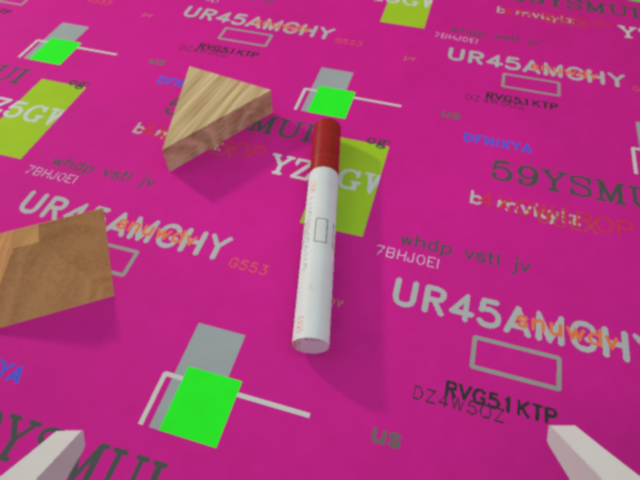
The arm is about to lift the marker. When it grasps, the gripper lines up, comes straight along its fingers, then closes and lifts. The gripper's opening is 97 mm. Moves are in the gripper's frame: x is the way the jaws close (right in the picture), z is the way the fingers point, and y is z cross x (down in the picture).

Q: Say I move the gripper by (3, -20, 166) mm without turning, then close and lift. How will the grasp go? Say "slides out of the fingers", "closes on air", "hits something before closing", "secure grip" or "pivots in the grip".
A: secure grip

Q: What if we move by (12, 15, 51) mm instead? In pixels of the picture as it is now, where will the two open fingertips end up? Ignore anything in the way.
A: (201, 379) and (509, 376)
